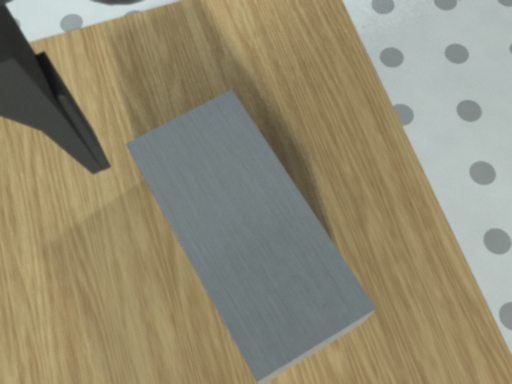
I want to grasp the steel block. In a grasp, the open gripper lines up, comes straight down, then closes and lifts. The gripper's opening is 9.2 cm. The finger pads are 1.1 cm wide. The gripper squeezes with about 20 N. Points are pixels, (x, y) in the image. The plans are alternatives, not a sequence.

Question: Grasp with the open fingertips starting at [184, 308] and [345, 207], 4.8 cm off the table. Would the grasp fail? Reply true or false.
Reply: true

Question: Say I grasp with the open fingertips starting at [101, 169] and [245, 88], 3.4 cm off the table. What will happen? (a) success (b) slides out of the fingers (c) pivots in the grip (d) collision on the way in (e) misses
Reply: b
